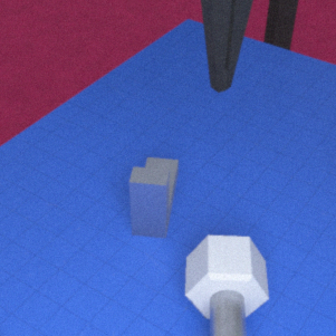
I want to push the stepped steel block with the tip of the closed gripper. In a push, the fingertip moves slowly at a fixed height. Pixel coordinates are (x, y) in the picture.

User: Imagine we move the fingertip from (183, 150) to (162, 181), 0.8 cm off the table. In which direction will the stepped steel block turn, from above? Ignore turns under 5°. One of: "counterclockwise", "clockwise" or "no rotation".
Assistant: no rotation
